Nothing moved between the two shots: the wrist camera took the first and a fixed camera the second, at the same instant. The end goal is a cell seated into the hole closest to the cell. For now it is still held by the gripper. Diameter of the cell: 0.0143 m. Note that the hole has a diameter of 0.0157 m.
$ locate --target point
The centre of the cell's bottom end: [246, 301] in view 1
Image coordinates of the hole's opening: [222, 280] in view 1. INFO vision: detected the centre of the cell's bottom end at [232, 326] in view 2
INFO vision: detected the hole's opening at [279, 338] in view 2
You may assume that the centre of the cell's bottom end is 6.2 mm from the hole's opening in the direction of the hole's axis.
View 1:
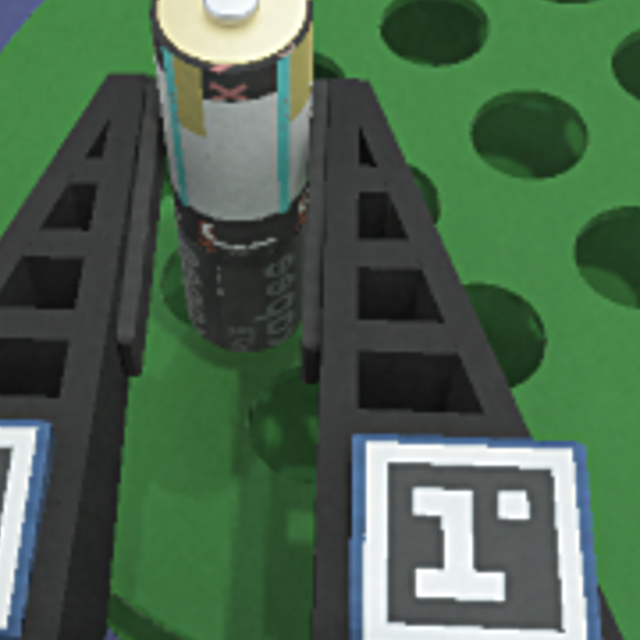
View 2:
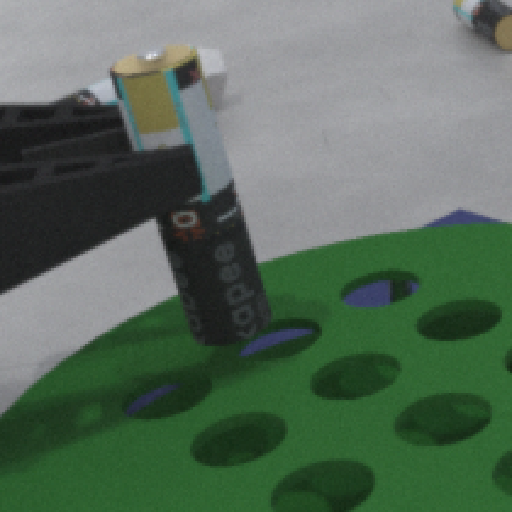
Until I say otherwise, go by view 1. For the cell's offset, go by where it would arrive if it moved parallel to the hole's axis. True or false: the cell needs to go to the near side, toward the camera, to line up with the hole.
False
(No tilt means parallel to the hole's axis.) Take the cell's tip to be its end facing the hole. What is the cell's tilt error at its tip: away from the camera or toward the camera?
The tip is off by 2° away from the camera.
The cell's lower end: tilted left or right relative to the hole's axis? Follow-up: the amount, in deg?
Left, 1°
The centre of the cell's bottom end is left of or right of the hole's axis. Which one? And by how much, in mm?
Right, 2.7 mm
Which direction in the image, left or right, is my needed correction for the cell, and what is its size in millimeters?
Left, 2.7 mm
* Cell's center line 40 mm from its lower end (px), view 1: [235, 81]
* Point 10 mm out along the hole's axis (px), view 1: [216, 233]
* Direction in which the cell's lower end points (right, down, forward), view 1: [0.03, 0.52, 0.85]
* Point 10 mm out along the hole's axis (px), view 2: [267, 289]
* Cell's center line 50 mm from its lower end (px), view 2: [152, 58]
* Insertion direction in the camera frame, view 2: [0.15, 0.91, 0.40]
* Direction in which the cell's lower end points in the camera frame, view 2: [0.18, 0.89, 0.43]
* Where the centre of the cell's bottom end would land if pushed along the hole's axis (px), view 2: [240, 357]
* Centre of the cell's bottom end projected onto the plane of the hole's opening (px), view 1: [249, 328]
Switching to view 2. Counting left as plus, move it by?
-7.5 mm
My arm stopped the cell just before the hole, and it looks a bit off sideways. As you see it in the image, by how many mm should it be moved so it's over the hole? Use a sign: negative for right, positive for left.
-7.5 mm
